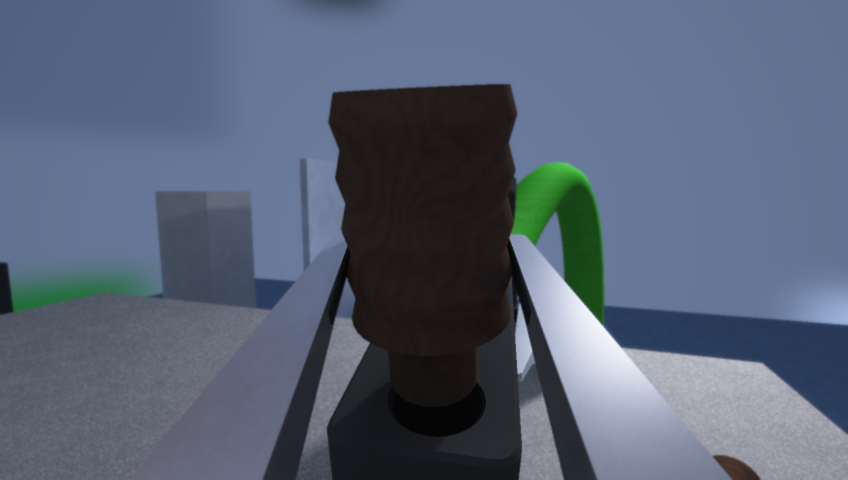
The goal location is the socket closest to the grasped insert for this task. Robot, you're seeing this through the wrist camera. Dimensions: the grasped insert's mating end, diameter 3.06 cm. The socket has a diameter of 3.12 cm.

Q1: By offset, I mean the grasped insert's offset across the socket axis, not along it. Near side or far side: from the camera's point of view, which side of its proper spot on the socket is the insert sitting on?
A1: Far side

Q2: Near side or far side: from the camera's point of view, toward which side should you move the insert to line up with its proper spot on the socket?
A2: Near side

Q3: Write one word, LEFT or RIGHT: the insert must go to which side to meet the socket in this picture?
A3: RIGHT

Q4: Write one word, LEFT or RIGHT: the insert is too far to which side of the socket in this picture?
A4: LEFT

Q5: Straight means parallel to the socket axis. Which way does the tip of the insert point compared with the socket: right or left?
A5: Right

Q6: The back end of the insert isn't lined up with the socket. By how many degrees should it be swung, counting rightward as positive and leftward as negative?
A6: +2°
